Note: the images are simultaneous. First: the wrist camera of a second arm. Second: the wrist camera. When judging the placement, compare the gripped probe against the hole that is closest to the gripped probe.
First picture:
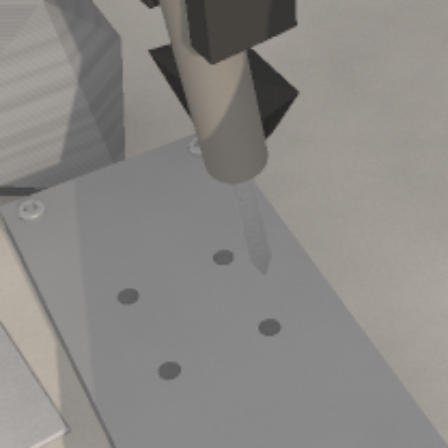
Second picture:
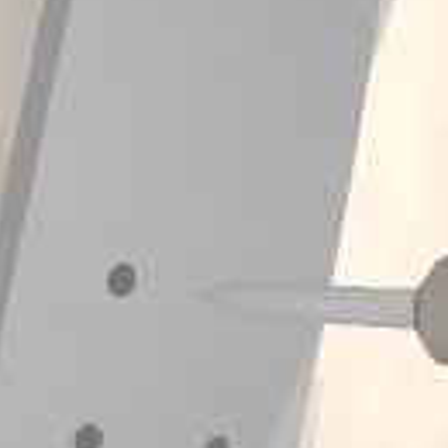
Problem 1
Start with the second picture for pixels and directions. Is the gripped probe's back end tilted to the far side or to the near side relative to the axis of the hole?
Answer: Far side
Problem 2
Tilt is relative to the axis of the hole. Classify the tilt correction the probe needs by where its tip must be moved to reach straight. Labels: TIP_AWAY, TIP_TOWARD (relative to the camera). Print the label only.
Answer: TIP_AWAY
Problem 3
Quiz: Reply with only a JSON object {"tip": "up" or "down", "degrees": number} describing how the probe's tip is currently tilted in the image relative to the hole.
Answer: {"tip": "down", "degrees": 6}
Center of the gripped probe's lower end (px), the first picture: [264, 274]
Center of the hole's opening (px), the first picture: [269, 327]
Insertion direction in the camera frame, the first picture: [0.07, 0.72, 0.69]
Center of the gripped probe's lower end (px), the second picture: [193, 296]
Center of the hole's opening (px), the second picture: [121, 280]
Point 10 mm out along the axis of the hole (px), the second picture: [169, 291]
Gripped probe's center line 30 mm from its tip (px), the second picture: [422, 309]
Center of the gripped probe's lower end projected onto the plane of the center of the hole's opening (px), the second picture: [121, 279]
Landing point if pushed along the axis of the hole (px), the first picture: [270, 327]
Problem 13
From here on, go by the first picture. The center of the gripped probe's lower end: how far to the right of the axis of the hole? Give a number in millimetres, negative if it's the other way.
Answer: 0.1
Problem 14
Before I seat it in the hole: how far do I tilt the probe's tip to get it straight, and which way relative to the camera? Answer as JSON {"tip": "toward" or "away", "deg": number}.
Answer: {"tip": "toward", "deg": 8}
